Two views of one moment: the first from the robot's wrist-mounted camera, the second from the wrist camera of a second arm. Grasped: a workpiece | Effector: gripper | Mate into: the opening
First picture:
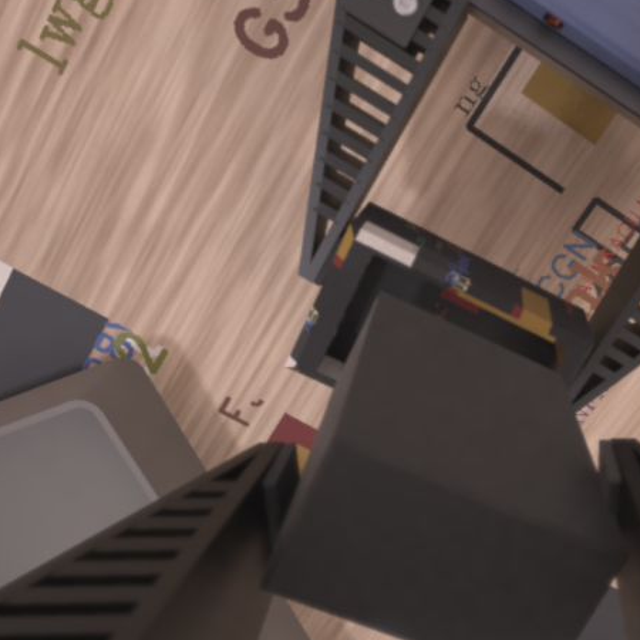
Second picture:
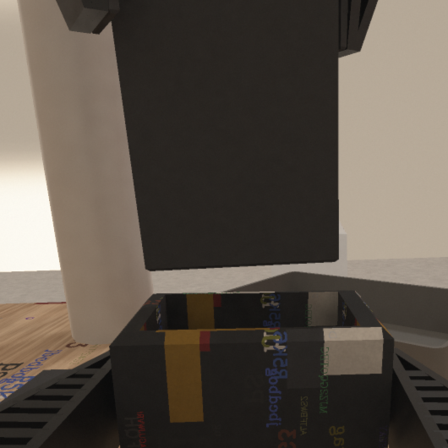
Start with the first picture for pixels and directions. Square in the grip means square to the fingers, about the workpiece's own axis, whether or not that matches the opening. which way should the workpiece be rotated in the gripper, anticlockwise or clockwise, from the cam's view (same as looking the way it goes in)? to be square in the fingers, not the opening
anticlockwise

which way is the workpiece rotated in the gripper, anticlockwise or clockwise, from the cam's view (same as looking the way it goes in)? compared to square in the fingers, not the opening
clockwise

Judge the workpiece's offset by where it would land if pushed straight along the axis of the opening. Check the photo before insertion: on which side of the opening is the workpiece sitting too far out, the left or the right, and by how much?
The right, 2.1 mm

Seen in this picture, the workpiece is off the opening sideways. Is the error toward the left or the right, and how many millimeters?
Toward the right, 2.1 mm

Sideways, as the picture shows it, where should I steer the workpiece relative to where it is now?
Further left

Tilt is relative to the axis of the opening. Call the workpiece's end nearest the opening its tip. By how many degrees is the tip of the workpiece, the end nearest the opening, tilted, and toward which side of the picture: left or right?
3° to the left

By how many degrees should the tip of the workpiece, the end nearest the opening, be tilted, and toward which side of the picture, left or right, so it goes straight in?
3° to the right

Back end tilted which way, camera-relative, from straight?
Toward the camera.

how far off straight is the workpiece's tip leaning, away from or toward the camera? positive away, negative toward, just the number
+3°

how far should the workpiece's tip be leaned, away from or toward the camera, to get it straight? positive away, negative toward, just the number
-3°

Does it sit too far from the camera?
No.

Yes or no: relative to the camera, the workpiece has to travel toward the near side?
No

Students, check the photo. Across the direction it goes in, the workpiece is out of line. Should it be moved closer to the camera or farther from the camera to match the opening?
Farther
